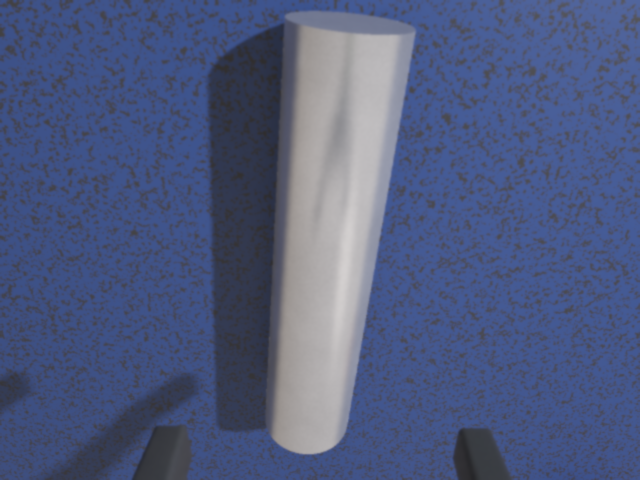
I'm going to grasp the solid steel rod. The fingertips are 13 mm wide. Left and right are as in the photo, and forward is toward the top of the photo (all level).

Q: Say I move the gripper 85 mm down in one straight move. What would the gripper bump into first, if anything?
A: Nothing
